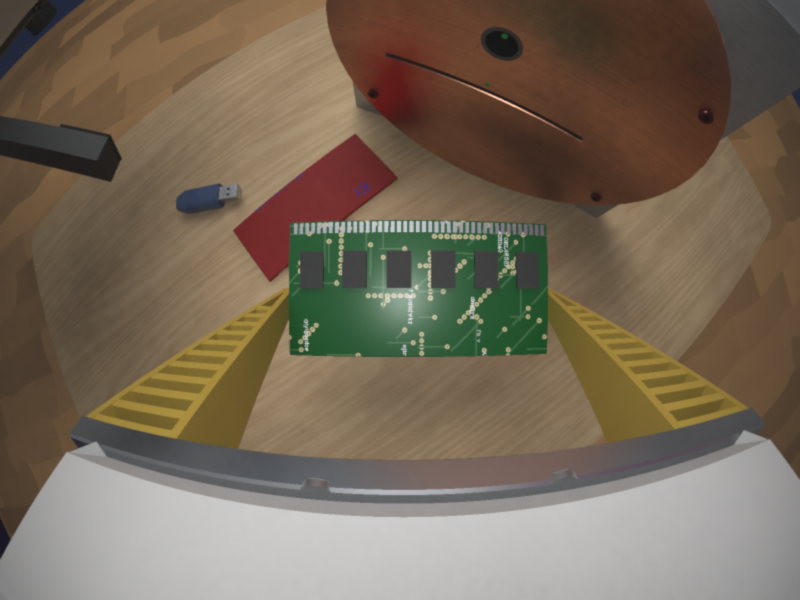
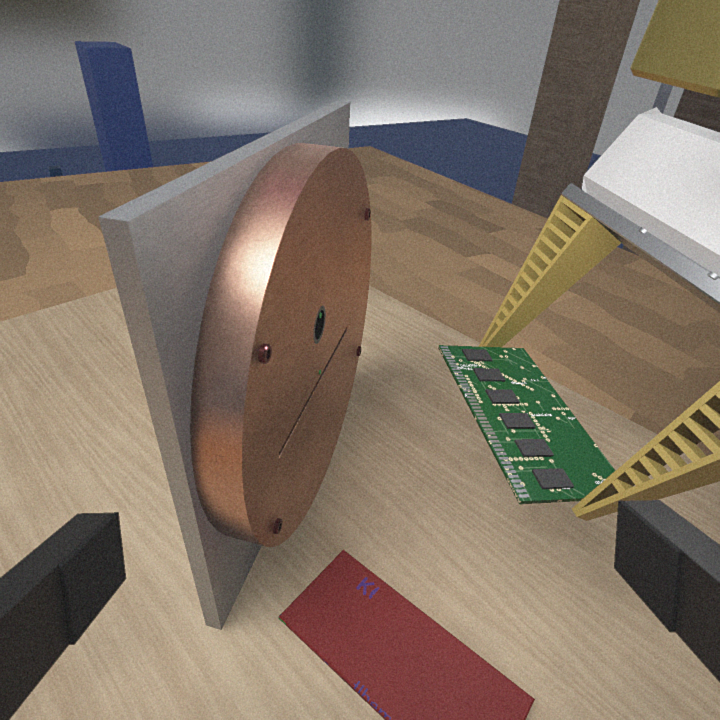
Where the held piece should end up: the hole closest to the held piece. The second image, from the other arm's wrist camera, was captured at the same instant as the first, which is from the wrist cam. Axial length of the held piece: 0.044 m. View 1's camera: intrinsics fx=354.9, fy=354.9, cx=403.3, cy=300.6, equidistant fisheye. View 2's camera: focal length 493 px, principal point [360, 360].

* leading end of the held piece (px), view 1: [420, 220]
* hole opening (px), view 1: [484, 90]
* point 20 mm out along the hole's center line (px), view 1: [467, 125]
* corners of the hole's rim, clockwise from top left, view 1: [388, 53], [580, 137], [578, 139], [388, 57]
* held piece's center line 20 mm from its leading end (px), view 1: [420, 282]
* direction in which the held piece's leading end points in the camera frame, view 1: [0.00, -1.00, -0.01]
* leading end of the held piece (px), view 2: [471, 411]
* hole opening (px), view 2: [319, 380]
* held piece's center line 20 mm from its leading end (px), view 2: [517, 411]
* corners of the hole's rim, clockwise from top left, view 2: [347, 326], [346, 330], [281, 454], [280, 449]
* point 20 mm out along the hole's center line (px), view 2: [366, 389]
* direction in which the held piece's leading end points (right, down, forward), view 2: [-0.97, -0.03, -0.25]
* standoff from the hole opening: 62.0 mm
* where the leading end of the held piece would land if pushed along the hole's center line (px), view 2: [319, 379]
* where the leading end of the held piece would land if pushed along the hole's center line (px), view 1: [484, 90]
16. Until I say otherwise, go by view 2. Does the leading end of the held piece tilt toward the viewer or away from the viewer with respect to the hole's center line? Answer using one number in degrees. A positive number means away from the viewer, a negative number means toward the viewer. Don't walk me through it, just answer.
-24
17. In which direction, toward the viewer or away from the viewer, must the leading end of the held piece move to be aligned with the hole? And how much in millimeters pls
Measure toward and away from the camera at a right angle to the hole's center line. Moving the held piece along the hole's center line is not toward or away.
0.2 mm away
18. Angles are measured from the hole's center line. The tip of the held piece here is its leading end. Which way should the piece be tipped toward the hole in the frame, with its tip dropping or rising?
rising
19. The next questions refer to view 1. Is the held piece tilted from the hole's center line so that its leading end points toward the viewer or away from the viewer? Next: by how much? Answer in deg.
5° toward
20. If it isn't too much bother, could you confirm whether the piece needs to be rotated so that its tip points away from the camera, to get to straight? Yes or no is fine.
Yes
